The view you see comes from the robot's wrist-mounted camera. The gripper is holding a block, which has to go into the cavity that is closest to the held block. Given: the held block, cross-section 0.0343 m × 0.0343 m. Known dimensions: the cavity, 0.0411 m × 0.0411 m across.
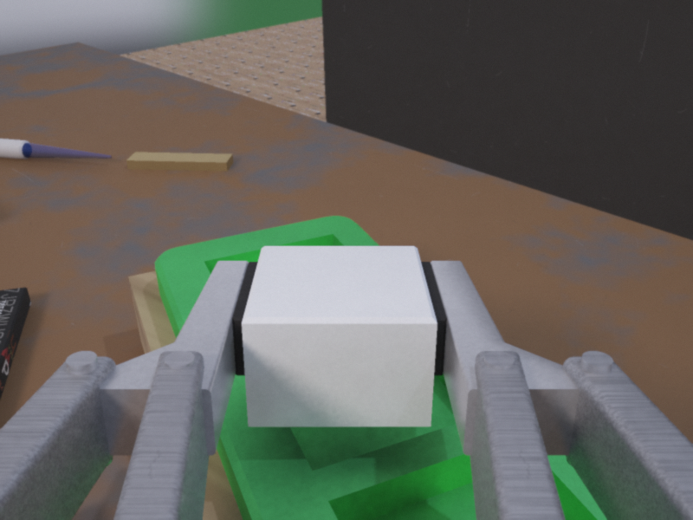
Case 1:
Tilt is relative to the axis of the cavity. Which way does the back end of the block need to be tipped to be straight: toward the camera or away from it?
The back end needs to be tipped toward the camera.
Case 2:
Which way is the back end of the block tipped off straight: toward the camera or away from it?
The back end is tipped away from the camera.
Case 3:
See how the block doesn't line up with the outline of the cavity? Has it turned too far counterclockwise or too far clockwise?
clockwise
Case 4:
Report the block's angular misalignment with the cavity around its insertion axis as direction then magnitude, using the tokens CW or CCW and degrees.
CW 23
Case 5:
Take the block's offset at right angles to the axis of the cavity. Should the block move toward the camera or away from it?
away
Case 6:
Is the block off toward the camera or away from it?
toward
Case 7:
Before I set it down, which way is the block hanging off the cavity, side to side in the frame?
Left
